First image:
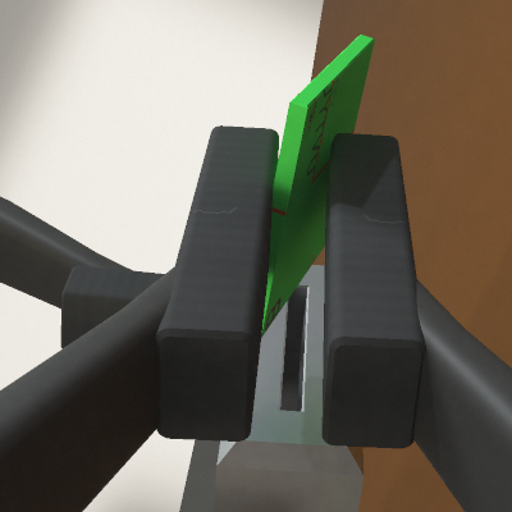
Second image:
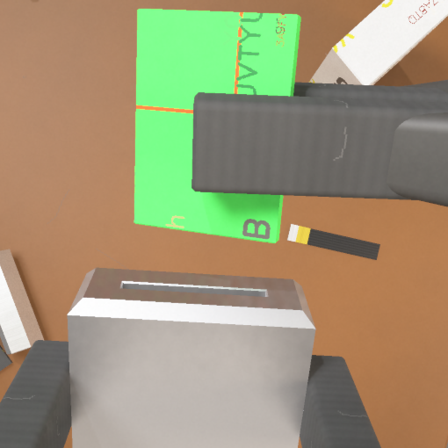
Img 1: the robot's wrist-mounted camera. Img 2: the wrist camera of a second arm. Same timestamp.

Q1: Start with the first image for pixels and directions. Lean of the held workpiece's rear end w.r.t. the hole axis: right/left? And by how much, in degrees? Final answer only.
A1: right, 5 degrees
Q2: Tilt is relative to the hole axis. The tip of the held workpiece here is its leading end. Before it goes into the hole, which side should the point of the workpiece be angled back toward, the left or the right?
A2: It should be angled back toward the right.
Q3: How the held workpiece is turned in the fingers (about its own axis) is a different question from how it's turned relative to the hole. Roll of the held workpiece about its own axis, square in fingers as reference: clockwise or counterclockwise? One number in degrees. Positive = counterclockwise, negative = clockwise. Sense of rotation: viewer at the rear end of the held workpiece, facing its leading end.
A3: -20
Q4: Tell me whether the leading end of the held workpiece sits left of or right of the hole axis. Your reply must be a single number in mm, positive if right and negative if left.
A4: -1.5
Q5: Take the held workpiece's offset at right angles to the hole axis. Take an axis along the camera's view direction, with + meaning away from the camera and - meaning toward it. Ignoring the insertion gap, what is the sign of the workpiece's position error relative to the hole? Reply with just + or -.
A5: -
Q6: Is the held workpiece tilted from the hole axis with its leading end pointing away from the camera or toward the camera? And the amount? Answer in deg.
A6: 0 degrees
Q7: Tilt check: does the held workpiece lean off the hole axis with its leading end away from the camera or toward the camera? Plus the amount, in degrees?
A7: 0 degrees
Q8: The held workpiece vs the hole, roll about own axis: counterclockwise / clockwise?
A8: clockwise
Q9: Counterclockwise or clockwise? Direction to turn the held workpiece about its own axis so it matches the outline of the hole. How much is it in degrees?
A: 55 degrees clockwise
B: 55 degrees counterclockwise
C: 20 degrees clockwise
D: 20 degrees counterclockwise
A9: D
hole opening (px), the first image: (295, 342)
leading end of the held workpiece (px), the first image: (290, 284)
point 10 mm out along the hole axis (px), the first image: (301, 283)
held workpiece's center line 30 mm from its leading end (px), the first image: (333, 81)
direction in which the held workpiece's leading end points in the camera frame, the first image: [-0.20, 0.89, 0.41]
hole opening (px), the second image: (194, 289)
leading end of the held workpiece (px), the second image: (204, 232)
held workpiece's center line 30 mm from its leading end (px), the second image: (216, 27)
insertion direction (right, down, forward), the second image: [-0.07, 0.90, 0.44]
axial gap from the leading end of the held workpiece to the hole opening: 10.7 mm
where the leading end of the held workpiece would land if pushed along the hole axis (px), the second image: (200, 292)
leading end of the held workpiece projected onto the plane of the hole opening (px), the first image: (283, 347)
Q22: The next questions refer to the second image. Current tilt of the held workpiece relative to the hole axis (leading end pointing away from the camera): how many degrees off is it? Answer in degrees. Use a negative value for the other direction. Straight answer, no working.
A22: -5
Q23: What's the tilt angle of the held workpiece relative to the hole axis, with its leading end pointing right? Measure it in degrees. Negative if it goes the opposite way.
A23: 0
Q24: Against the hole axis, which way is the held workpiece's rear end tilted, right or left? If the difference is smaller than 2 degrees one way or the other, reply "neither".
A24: neither
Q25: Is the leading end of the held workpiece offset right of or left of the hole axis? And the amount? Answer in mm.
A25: right, 1.1 mm
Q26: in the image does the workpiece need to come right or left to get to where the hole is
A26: left
